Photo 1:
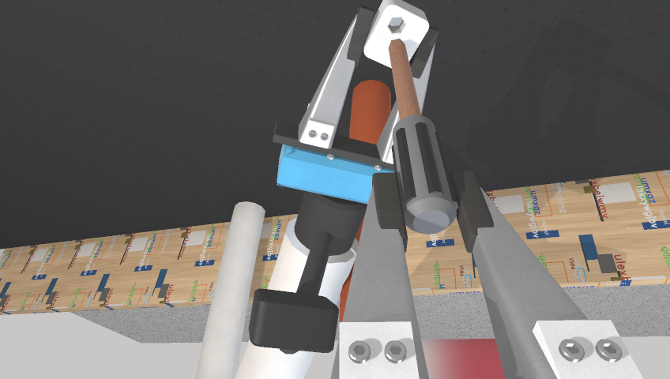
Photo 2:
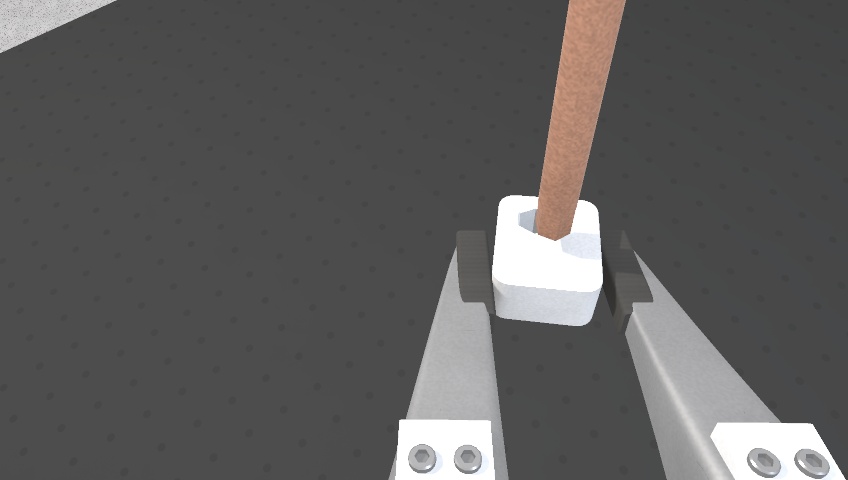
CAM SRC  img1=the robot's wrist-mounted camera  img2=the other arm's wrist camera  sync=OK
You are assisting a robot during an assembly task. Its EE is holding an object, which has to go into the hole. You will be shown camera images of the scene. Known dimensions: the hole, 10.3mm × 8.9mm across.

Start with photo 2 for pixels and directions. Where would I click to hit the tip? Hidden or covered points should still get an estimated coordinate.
[552, 228]
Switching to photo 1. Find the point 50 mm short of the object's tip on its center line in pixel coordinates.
[405, 89]
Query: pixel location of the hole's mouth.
[397, 25]
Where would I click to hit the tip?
[396, 45]
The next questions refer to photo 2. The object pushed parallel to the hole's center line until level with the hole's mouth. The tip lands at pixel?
[549, 242]
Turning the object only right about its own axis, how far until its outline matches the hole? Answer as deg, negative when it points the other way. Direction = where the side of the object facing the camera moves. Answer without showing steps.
-9
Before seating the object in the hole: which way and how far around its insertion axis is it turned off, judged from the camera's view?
counterclockwise 9°
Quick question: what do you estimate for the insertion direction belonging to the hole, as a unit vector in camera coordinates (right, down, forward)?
[0.05, 0.67, 0.74]
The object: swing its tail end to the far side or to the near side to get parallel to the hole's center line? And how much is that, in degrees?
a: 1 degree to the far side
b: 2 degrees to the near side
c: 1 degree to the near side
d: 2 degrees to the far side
d
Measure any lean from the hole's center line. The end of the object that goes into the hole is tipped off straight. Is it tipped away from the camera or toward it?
away
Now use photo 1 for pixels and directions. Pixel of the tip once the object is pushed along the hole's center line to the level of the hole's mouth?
[395, 41]
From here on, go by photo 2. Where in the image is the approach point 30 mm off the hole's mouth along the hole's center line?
[547, 134]
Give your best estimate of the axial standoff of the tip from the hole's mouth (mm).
6 mm
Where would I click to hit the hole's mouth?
[535, 219]
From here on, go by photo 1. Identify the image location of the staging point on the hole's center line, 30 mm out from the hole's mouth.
[402, 47]
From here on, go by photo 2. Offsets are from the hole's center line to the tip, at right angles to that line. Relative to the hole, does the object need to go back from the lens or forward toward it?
Back from the lens, 8 mm.
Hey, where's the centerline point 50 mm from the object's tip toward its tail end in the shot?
[584, 63]
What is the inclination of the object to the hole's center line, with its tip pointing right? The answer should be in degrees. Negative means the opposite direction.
-1
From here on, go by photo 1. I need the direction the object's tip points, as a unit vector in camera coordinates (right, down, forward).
[0.02, -0.68, 0.73]
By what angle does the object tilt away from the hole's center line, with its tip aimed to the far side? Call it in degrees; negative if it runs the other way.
-1
